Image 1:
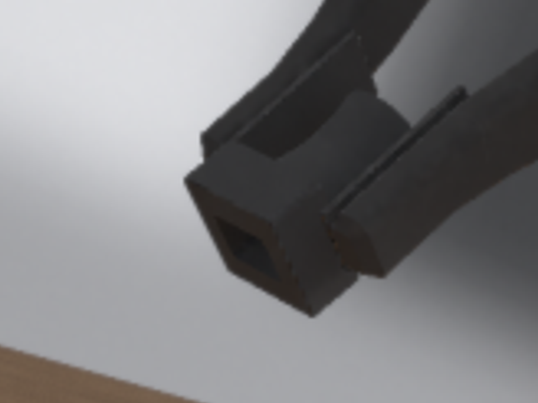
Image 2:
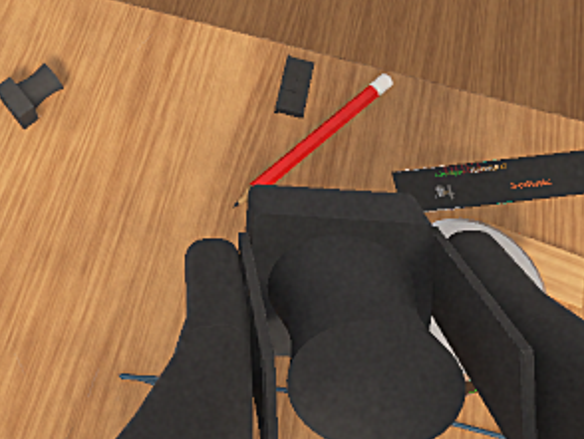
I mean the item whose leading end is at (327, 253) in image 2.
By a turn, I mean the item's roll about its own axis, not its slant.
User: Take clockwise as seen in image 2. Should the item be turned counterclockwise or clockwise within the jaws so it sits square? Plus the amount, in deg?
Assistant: Counterclockwise, 5°
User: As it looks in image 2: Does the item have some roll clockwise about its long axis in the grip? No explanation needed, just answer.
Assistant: Yes
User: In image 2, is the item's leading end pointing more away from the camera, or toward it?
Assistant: Away
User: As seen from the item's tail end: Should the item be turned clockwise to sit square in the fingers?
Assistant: No
